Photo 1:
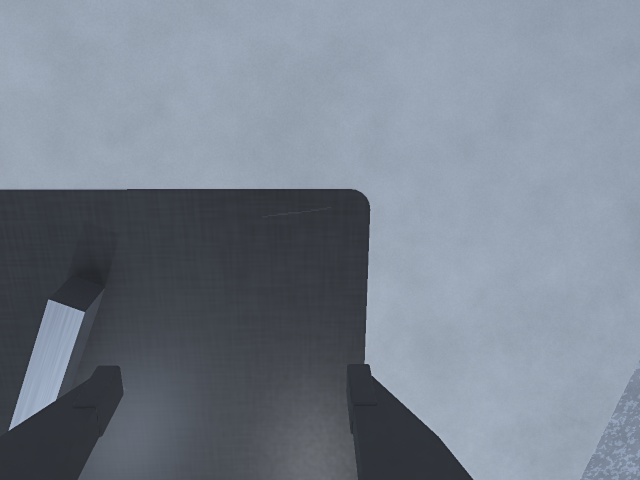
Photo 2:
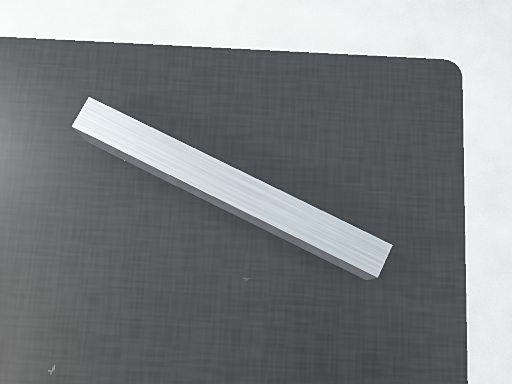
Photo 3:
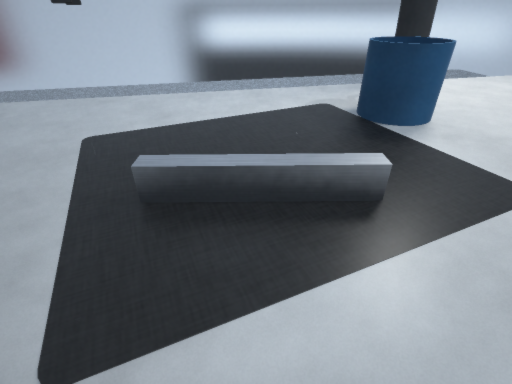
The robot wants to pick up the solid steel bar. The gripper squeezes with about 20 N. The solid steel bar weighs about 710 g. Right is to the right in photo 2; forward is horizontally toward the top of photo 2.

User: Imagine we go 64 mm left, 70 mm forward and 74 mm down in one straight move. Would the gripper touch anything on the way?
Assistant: No.
